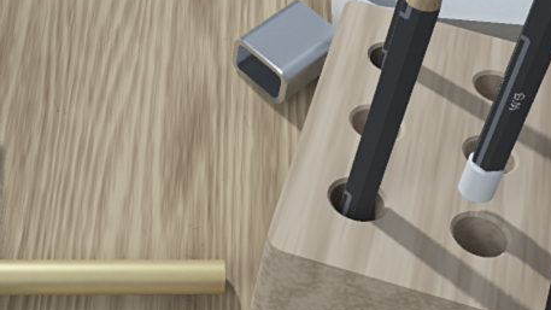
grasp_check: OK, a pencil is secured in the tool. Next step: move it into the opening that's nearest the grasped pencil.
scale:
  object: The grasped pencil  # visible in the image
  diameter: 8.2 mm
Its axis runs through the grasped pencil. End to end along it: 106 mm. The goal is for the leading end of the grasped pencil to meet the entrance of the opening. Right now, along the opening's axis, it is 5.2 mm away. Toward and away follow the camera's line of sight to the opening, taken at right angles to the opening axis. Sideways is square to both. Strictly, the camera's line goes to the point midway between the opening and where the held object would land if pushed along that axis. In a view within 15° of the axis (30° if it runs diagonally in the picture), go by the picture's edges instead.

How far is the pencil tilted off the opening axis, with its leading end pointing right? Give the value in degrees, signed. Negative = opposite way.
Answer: +1
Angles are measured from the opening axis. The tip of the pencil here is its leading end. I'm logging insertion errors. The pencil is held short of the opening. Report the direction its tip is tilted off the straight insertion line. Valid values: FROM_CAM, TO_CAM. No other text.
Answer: FROM_CAM
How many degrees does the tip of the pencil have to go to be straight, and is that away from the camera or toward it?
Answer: 2°, toward the camera
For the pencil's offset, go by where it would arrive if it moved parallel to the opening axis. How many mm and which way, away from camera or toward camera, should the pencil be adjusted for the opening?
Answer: 6.2 mm toward the camera.
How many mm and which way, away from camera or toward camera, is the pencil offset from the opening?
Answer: 6.2 mm away from the camera.
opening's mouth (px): (481, 234)
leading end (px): (474, 192)
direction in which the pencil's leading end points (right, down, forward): [-0.11, 0.67, 0.73]
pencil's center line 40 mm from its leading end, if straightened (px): (537, 51)
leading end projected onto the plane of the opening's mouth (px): (468, 208)
